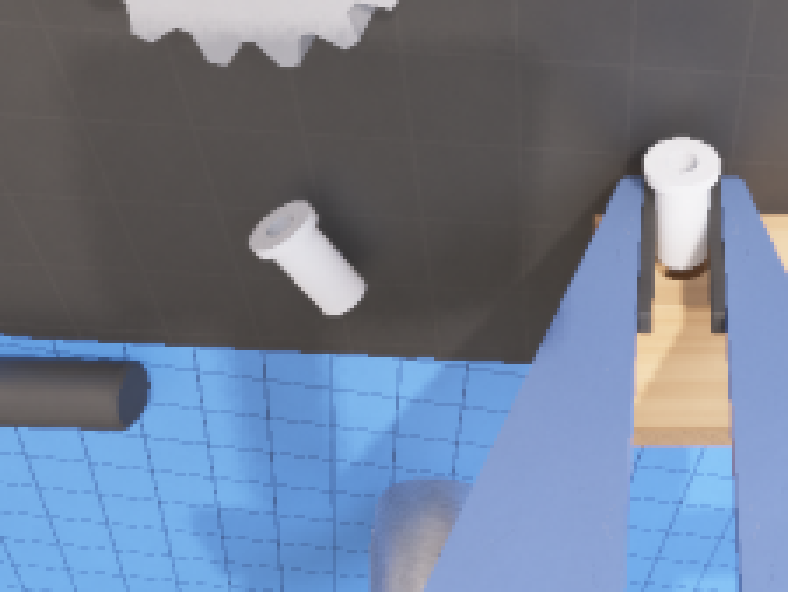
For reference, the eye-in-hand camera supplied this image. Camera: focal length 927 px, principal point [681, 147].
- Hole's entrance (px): [681, 257]
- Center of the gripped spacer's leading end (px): [681, 250]
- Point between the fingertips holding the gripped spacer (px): [681, 185]
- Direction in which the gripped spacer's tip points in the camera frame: [0.00, 0.78, 0.63]
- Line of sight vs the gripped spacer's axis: 45°
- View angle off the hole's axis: 44°
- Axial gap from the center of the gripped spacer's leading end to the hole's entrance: 1.0 mm
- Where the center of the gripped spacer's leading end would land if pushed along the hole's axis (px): [681, 254]
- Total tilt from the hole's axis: 0°
